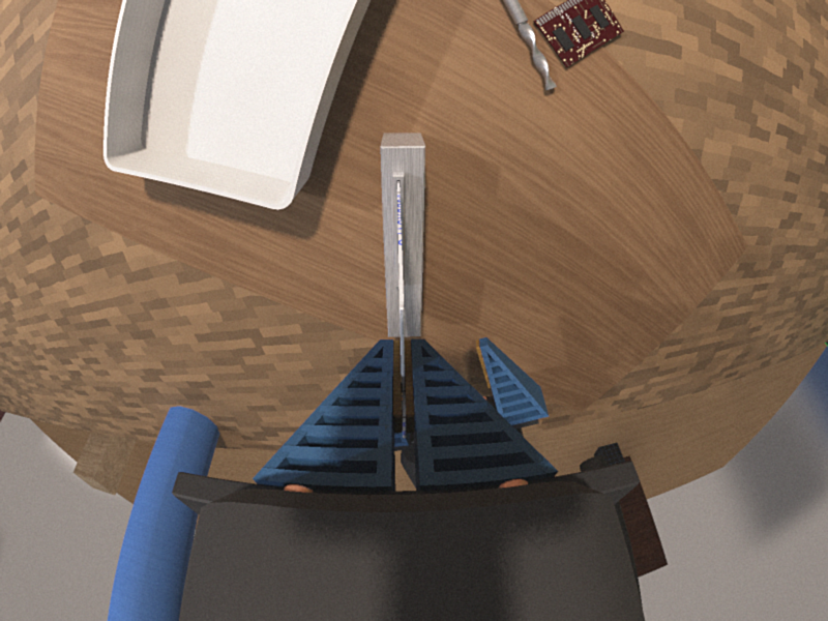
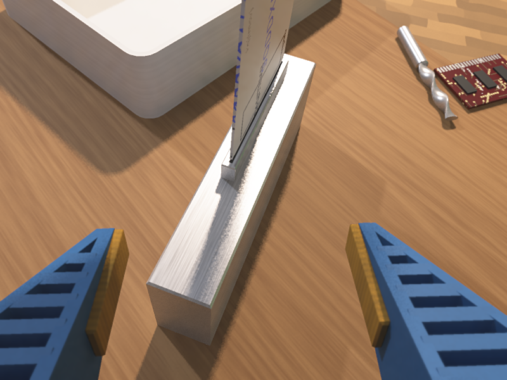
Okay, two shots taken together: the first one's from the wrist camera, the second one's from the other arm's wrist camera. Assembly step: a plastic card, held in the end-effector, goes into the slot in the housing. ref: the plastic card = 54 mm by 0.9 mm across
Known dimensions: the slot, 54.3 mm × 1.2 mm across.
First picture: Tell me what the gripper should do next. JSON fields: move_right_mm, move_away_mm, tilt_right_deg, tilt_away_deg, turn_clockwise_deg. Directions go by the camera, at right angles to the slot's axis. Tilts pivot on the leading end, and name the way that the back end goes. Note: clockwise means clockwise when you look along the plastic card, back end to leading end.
{"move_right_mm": 0.0, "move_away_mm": 0.0, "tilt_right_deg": 0, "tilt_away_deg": 0, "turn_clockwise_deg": 0}
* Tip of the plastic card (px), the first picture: (399, 237)
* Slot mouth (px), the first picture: (399, 235)
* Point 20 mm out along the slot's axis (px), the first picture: (399, 257)
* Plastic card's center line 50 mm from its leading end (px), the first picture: (400, 304)
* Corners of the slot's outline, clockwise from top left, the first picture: (397, 182), (399, 182), (401, 282), (398, 282)
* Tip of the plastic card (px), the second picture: (259, 103)
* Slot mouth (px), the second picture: (258, 106)
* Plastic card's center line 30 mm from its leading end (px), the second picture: (269, 29)
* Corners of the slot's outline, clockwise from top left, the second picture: (279, 62), (282, 63), (233, 161), (229, 159)
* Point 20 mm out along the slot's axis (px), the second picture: (264, 60)
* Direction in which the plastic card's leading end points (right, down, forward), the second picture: [-0.09, 0.56, 0.82]
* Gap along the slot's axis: 1.5 mm
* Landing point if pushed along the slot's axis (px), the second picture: (258, 106)
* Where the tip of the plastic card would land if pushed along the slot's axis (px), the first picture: (399, 235)
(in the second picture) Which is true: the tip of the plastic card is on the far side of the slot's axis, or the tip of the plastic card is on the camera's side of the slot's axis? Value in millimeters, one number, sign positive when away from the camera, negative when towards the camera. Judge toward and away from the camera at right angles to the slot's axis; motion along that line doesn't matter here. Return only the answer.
0.0
